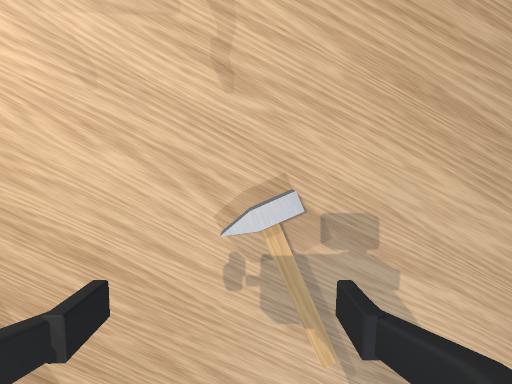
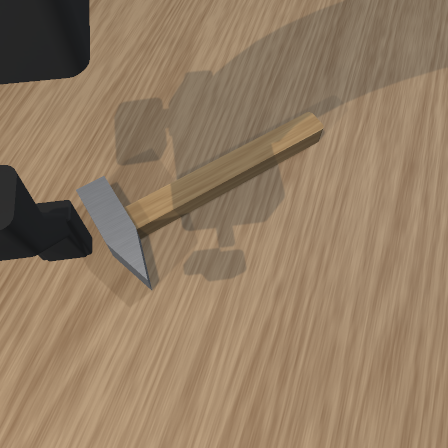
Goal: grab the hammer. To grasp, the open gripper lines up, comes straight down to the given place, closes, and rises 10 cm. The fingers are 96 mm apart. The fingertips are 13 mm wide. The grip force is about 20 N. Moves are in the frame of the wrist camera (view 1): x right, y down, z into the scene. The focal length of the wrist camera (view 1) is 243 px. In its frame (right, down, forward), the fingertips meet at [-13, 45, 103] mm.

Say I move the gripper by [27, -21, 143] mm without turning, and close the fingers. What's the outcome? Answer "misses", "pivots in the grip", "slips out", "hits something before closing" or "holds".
holds

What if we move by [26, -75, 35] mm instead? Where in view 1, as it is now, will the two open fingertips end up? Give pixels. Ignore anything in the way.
[193, 139] and [361, 141]
